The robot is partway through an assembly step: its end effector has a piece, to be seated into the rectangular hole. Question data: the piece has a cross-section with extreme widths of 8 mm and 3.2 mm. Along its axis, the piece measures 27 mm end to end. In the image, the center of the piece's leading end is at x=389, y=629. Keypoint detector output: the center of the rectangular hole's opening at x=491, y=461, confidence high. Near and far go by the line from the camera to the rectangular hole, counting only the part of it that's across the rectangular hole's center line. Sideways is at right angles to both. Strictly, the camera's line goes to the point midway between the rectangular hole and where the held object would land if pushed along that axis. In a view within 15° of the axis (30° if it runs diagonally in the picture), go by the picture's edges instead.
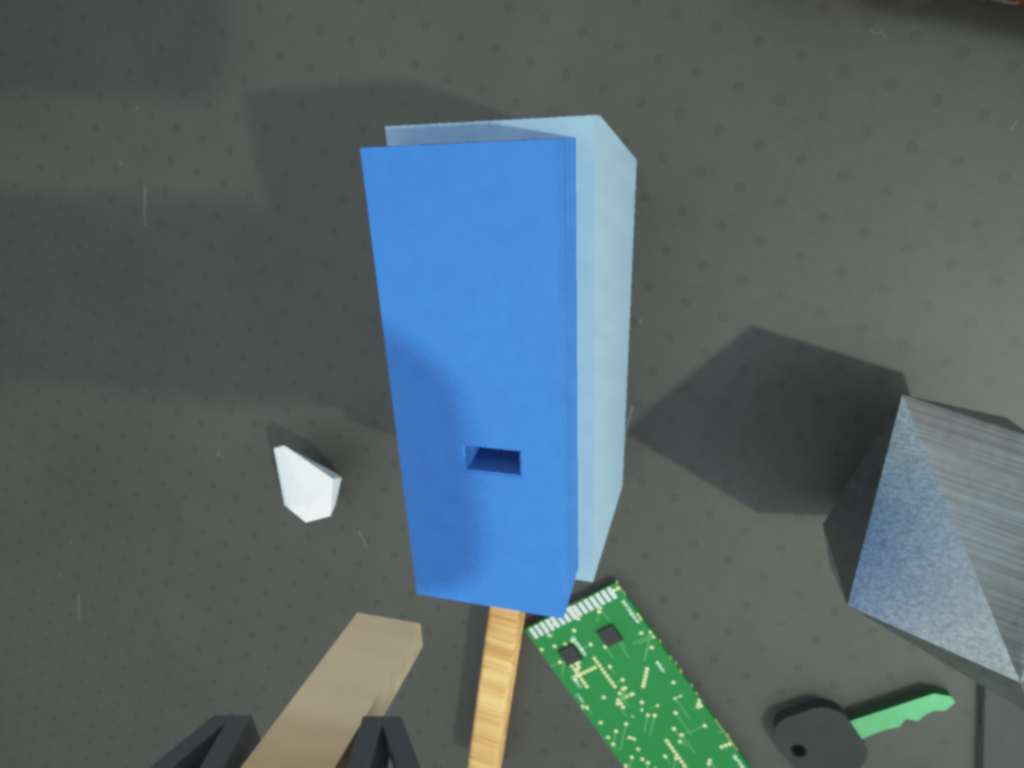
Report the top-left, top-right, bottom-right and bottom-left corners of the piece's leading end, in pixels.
x=357, y=612, x=420, y=623, x=422, y=646, x=360, y=634

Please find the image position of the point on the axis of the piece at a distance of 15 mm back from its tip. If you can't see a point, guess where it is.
x=319, y=737

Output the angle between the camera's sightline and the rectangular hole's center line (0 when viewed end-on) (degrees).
34.6°

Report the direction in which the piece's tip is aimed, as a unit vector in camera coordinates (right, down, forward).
[0.27, -0.32, 0.91]

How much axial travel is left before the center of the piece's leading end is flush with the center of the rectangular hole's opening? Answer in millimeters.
33.0 mm

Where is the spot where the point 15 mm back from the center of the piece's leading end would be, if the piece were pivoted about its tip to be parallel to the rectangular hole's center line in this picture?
x=318, y=743

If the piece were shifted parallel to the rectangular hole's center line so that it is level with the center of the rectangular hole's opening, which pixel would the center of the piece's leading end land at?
x=480, y=483

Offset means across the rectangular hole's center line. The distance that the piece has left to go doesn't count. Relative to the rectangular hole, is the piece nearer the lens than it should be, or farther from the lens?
Farther

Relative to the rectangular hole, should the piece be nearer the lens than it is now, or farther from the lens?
Nearer

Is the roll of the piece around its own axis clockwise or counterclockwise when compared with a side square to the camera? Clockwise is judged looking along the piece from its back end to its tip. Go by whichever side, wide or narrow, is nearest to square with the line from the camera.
counterclockwise

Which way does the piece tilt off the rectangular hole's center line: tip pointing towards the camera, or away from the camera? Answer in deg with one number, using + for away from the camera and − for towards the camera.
2.9

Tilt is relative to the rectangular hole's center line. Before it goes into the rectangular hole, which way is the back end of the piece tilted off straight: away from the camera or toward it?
The back end is tilted 2.9° toward the camera.
